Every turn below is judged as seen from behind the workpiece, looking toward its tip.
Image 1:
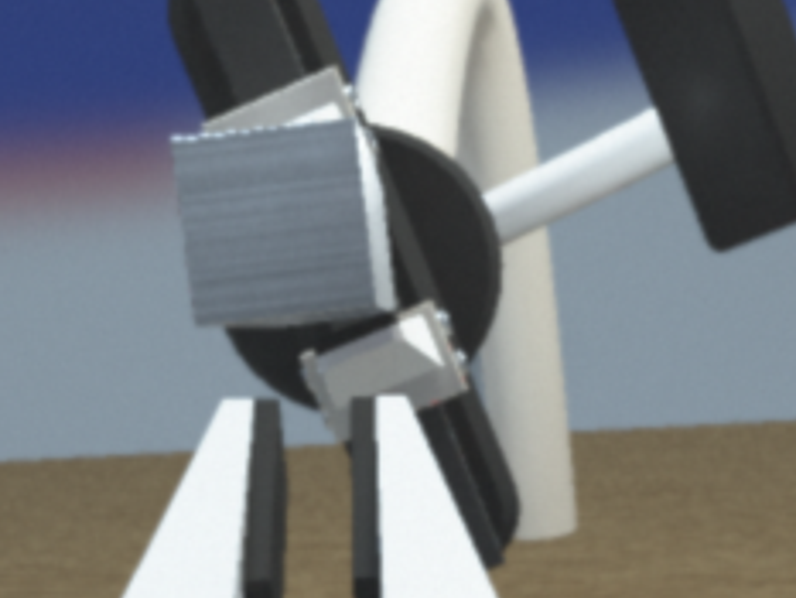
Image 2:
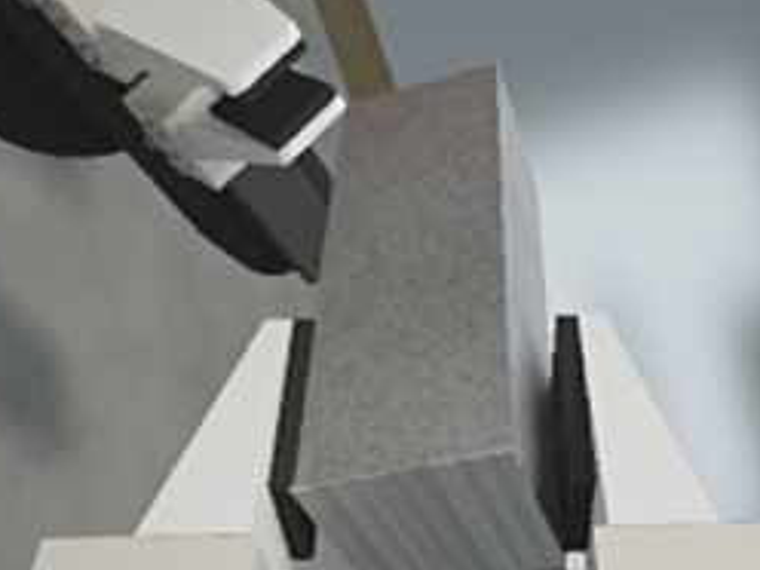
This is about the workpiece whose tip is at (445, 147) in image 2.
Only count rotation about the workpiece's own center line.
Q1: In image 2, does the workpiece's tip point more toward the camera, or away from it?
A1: away

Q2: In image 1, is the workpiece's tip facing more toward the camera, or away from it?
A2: toward

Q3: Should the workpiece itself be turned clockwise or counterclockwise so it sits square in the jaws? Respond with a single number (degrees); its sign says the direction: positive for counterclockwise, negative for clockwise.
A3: -16
